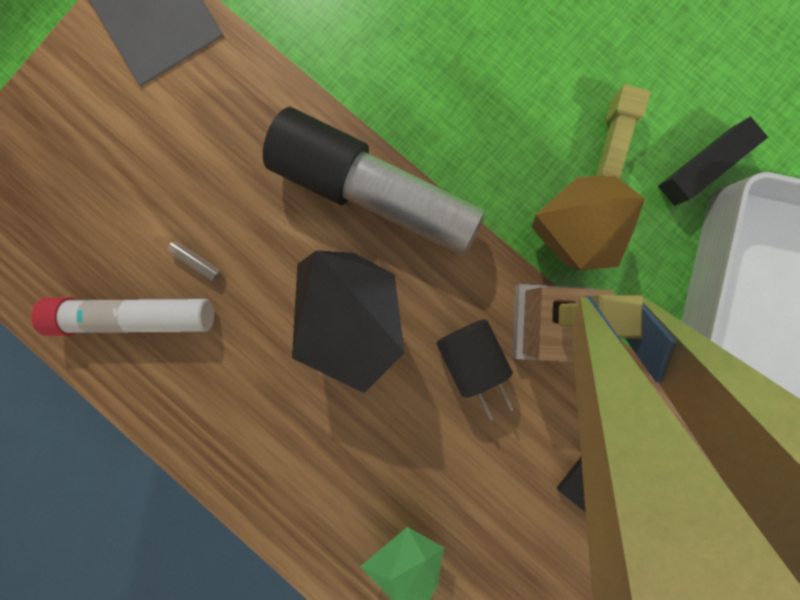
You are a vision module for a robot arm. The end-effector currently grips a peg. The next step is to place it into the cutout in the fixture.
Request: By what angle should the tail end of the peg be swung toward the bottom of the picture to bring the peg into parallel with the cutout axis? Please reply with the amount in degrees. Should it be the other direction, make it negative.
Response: 0
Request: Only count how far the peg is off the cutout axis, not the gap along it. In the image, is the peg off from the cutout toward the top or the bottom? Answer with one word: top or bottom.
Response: bottom
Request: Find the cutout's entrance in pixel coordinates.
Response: x=564, y=312
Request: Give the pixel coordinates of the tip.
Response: x=570, y=315
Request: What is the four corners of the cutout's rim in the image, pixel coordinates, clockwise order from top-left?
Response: x=553, y=300, x=577, y=301, x=576, y=324, x=552, y=323
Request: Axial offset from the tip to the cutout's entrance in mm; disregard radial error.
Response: 8.6 mm
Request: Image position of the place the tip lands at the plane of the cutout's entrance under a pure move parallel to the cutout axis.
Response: x=564, y=315
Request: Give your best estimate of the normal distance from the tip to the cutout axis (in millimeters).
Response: 1.5 mm
